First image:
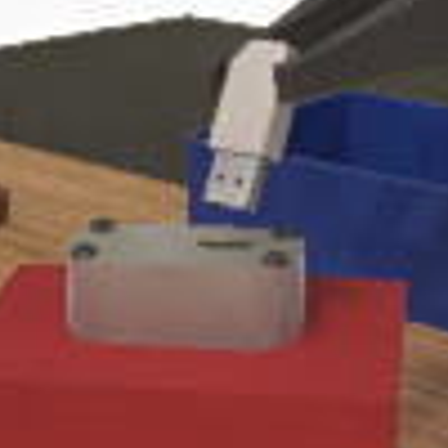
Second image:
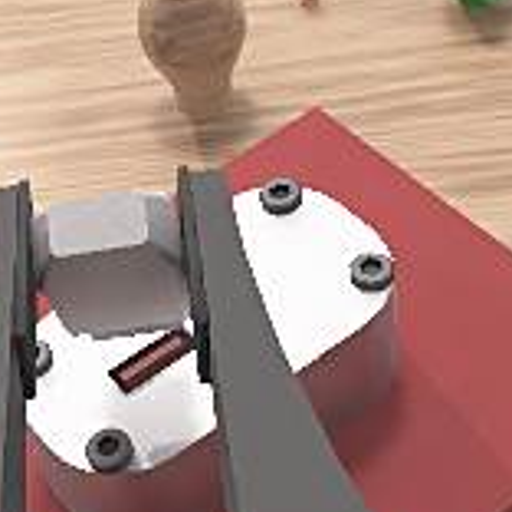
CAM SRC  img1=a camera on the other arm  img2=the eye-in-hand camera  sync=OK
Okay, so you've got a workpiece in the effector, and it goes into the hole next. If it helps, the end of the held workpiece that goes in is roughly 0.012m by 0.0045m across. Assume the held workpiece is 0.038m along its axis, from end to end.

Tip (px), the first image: [229, 206]
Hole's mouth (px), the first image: [224, 245]
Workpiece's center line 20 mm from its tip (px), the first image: [252, 121]
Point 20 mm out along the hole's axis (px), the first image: [225, 160]
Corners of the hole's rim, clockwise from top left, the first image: [199, 240], [253, 243], [250, 249], [195, 247]
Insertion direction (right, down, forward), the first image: [-0.05, 0.87, 0.49]
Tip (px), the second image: [137, 318]
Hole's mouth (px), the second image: [154, 358]
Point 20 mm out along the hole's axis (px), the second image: [128, 258]
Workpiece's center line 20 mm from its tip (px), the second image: [118, 274]
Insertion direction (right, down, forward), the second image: [0.19, 0.67, 0.72]
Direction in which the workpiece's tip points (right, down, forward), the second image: [0.13, 0.30, 0.95]
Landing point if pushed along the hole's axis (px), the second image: [149, 362]
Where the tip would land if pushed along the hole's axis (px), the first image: [228, 245]
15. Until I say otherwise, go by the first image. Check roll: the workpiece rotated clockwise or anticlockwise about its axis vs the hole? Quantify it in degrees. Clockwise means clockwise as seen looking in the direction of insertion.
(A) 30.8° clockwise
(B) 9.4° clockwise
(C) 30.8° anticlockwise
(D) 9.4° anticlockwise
A
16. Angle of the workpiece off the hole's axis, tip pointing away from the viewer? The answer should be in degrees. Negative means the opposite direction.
-20.7
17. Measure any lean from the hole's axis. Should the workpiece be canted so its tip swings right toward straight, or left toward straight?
Right
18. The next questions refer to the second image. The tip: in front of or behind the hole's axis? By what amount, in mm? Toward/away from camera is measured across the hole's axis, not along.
0 mm
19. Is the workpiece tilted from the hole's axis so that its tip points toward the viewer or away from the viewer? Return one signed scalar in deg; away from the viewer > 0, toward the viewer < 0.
24.9
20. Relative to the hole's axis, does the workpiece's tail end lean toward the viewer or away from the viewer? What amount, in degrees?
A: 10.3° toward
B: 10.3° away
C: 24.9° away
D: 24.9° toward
D
